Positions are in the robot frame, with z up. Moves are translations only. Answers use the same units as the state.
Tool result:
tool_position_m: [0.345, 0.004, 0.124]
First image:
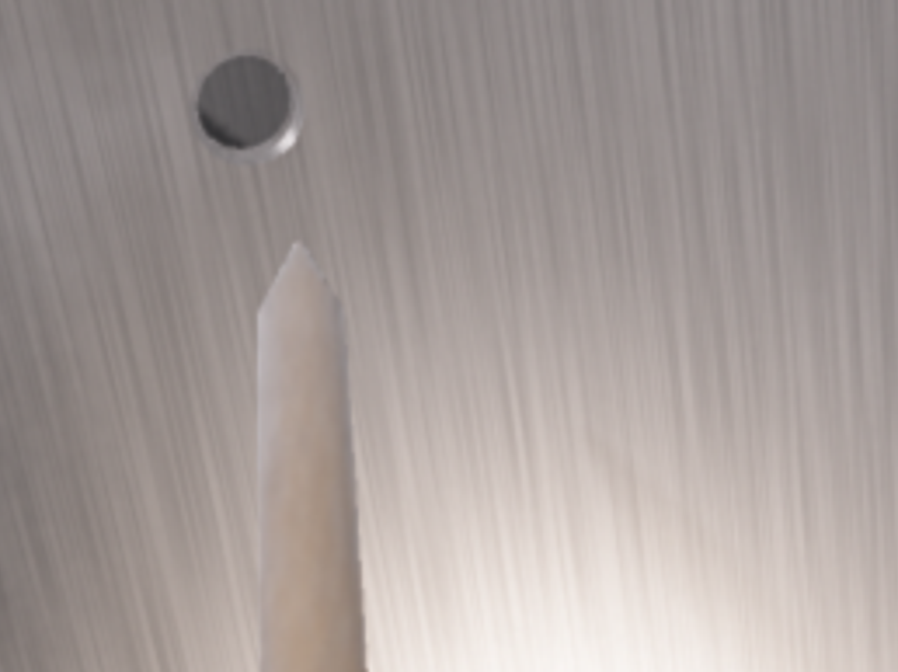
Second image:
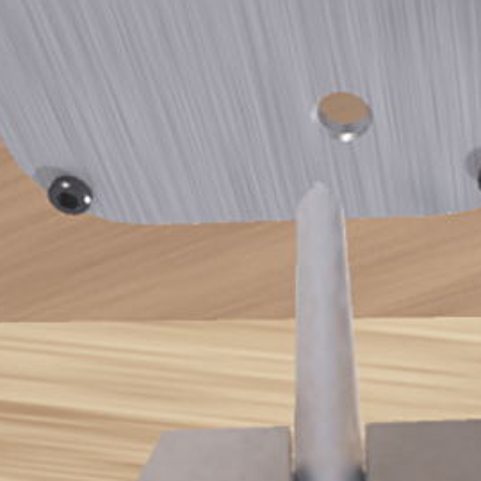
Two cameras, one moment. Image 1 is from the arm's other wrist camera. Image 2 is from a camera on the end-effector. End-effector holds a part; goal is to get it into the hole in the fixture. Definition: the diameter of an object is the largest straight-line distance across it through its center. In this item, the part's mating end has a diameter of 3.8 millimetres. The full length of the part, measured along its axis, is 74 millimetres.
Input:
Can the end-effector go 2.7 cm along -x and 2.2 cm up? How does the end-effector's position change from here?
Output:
[-0.027, 0.000, 0.022]
